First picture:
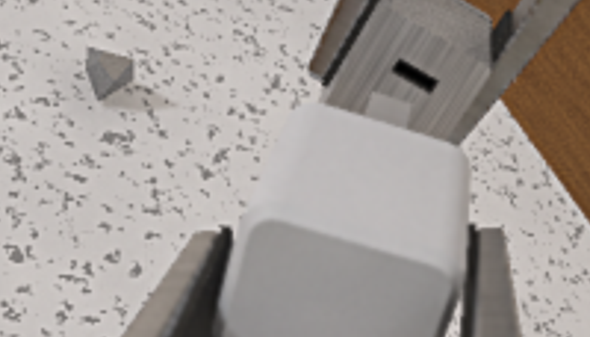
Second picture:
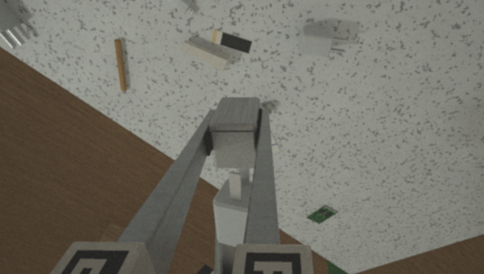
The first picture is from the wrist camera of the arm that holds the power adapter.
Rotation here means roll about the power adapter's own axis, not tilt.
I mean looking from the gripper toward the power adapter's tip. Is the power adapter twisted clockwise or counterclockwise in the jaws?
Clockwise

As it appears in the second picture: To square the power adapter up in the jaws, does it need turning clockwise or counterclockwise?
Clockwise

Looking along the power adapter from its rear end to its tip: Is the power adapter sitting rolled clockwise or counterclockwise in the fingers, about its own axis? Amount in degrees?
Clockwise, 20 degrees
